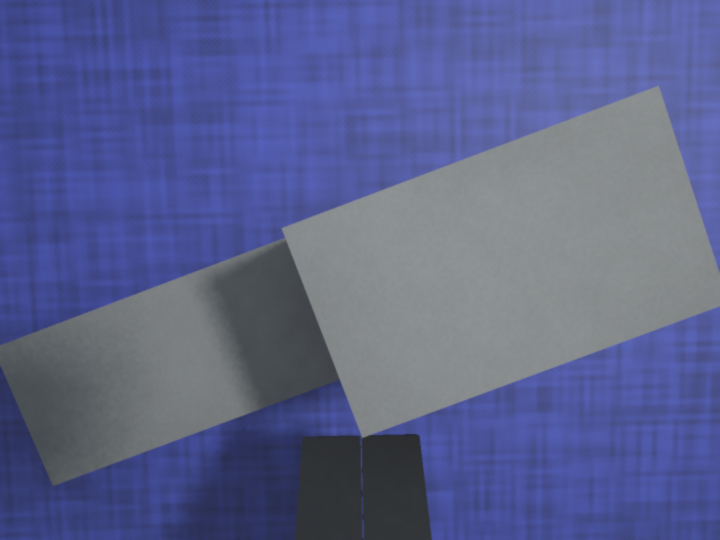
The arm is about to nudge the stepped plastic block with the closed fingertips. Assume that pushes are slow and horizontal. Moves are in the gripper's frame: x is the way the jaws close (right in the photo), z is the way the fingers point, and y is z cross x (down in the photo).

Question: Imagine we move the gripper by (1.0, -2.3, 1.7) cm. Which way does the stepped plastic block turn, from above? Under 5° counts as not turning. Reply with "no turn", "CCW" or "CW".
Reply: no turn
